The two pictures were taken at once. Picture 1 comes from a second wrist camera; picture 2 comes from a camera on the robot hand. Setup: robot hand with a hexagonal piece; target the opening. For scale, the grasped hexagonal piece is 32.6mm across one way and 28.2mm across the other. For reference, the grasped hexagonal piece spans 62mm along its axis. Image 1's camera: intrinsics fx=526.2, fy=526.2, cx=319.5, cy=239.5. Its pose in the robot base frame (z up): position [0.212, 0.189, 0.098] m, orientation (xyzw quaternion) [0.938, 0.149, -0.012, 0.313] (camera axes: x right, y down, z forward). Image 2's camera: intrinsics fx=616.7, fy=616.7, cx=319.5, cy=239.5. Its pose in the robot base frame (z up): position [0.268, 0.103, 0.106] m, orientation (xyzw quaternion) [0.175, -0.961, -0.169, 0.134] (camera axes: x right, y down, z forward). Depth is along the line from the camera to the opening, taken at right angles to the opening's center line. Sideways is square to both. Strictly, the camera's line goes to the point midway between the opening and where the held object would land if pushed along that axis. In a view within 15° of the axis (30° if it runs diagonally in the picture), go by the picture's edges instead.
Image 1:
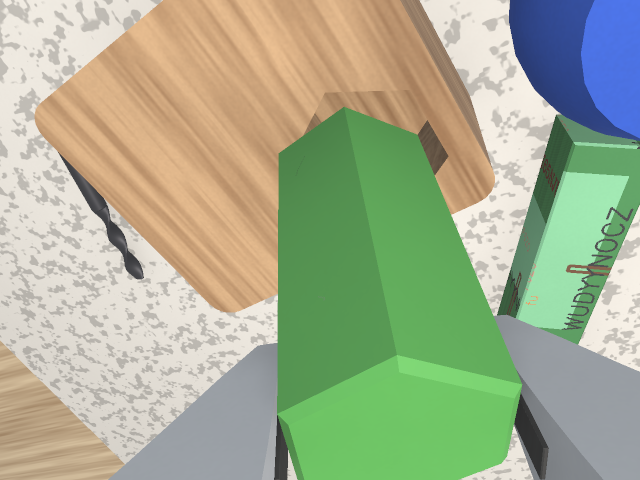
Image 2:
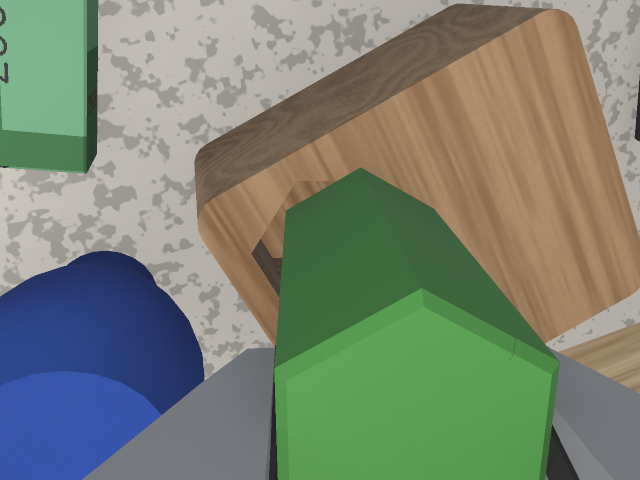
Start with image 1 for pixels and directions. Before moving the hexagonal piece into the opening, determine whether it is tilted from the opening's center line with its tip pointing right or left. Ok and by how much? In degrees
left, 10°

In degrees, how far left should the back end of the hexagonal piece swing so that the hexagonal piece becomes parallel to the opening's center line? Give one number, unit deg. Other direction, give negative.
10

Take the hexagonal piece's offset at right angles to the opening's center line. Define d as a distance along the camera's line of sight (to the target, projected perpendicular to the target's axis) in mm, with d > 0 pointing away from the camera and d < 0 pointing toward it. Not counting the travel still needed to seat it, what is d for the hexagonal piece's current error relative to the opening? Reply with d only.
3

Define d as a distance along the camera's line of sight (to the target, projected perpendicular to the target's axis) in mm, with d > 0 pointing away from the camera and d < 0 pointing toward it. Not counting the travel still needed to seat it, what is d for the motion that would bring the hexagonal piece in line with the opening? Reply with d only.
-3

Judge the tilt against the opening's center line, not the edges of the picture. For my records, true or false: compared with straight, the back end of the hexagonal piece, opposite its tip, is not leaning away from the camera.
False
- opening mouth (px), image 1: (368, 157)
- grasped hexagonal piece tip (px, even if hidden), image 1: (350, 174)
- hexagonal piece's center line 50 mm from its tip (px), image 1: (387, 366)
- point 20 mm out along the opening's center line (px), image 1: (363, 206)
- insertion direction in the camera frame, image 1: [0.12, -0.58, 0.80]
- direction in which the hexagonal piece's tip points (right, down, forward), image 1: [-0.06, -0.63, 0.77]
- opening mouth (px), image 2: (335, 250)
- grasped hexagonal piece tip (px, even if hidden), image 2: (358, 248)
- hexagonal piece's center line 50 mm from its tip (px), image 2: (398, 381)
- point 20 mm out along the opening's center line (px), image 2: (361, 295)
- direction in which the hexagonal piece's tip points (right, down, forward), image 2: [-0.03, -0.30, 0.95]
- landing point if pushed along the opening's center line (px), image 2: (353, 240)
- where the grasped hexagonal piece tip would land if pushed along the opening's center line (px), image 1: (351, 166)
